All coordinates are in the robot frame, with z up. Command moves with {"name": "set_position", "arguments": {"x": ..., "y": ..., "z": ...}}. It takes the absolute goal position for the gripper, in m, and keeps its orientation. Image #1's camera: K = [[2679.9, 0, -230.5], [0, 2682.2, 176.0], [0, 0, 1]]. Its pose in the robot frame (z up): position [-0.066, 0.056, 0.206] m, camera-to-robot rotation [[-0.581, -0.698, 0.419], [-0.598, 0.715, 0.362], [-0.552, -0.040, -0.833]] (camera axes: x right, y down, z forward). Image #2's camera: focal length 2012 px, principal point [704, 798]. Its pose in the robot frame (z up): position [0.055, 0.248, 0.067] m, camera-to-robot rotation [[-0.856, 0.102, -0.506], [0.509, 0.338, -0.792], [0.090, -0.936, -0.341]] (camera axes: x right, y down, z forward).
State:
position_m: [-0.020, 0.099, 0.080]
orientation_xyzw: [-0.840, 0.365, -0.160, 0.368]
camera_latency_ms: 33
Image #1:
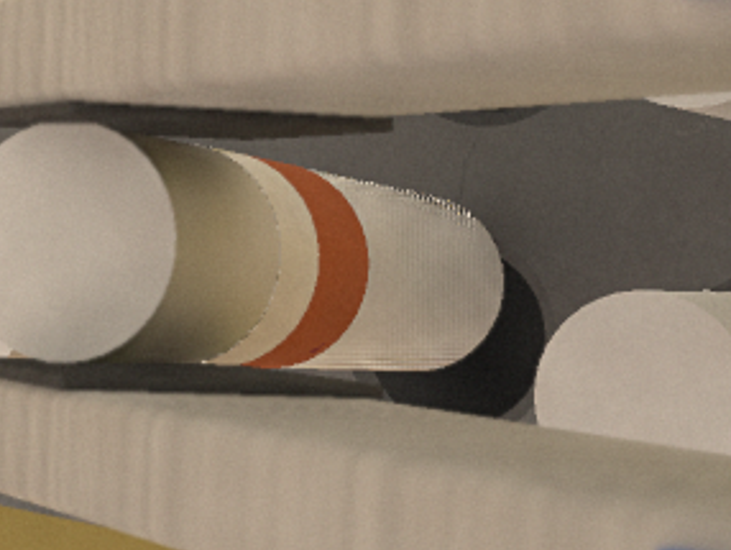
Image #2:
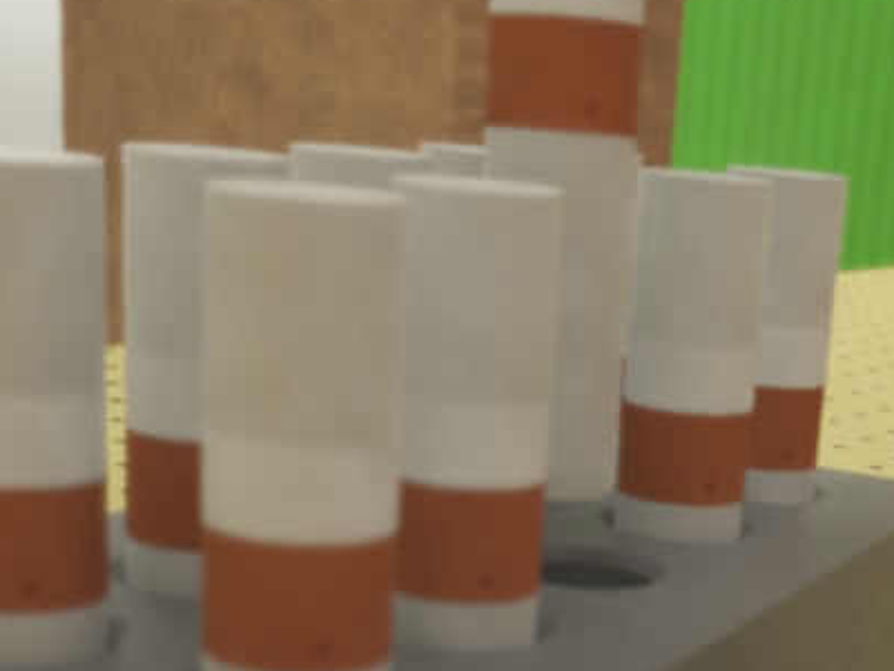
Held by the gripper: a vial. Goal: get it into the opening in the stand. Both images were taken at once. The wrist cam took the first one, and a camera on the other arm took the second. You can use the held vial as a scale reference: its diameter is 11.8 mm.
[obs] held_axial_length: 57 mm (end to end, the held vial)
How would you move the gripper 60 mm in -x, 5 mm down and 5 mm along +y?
{"name": "set_position", "arguments": {"x": -0.080, "y": 0.104, "z": 0.075}}

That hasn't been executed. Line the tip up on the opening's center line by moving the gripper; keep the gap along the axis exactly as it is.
{"name": "set_position", "arguments": {"x": -0.023, "y": 0.102, "z": 0.080}}

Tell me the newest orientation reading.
[-0.840, 0.365, -0.160, 0.368]
